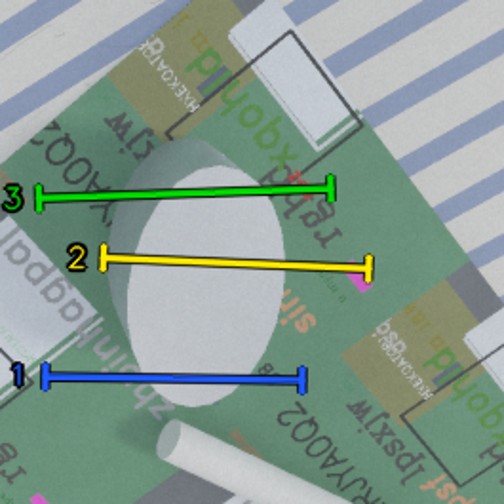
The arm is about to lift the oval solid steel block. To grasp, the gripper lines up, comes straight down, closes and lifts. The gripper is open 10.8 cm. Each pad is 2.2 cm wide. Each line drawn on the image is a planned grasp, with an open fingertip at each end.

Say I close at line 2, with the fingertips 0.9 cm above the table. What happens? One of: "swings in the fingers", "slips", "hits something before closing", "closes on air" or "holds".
holds
